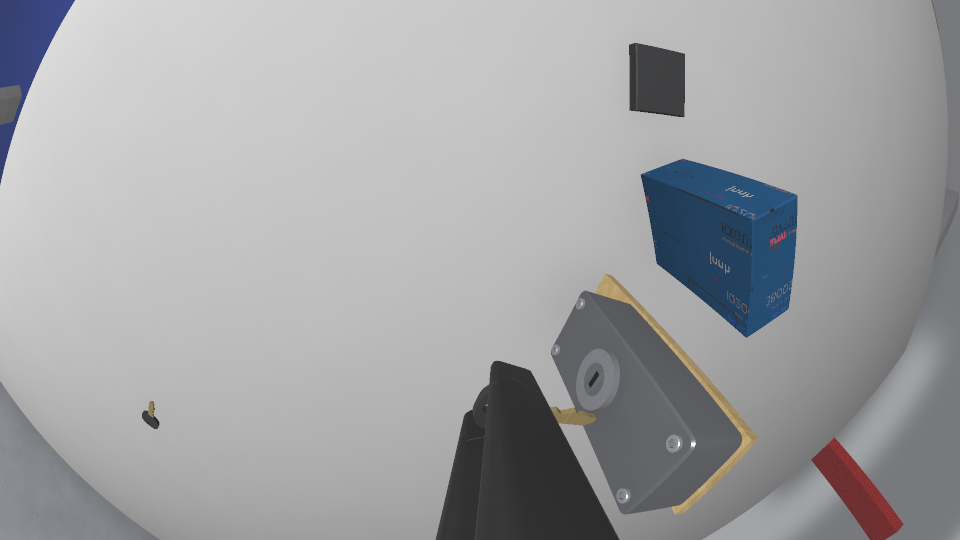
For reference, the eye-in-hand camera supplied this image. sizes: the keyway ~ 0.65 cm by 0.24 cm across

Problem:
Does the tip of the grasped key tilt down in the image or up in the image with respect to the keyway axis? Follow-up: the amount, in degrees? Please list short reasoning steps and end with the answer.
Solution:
Tip at (594, 417)
30 mm back along its center line: (516, 409)
If it were straight, that would be at (516, 409)
The difference has a component of 0.0 px down in the image
At about 3.18 px/mm, that's 0.0 / 3.18 = 0.0 mm
Its tail end leans asin(0.0 / 30) = 0° that way
Final answer: 0°
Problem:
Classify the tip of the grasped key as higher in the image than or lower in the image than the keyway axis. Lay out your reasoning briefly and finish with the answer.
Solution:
Tip at (594, 417), keyway at (593, 379)
Gap along the axis ≈ 0.1 mm
Pushed straight in, it lands at (594, 417)
Its miss has a component of 38.2 px down in the image
Scale that way ≈ 2.81 px/mm
Offset = 38.2 / 2.81 = 13.6 mm
Final answer: Lower
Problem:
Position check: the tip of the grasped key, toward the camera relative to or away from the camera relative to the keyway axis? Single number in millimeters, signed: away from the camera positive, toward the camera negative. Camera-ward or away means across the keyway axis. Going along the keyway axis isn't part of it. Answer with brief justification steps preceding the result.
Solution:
Tip at (594, 417), keyway at (593, 379)
Gap along the axis ≈ 0.1 mm
Pushed straight in, it lands at (594, 417)
Its miss has a component of 7.0 px toward the camera
Scale that way ≈ 1.67 px/mm
Offset = 7.0 / 1.67 = 4.2 mm
Final answer: -4.2
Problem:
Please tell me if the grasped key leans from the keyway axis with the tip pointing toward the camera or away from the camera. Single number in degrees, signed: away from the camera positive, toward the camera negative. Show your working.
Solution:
Tip at (594, 417)
30 mm back along its center line: (516, 409)
If it were straight, that would be at (516, 409)
The difference has a component of 0.0 px away from the camera
At about 1.36 px/mm, that's 0.0 / 1.36 = 0.0 mm
Its tail end leans asin(0.0 / 30) = 0° that way
Final answer: 0
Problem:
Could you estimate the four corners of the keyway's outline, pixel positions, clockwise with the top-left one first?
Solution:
(596, 370), (599, 374), (590, 388), (588, 383)
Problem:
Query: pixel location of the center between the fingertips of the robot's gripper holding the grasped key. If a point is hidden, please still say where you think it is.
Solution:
(495, 393)
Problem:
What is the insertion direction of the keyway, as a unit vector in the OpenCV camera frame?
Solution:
[0.93, 0.27, 0.24]
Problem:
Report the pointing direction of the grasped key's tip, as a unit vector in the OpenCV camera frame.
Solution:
[0.93, 0.27, 0.24]
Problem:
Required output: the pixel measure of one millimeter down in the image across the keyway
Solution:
2.8
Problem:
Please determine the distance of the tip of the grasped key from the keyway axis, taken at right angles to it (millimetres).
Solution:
14.2 mm
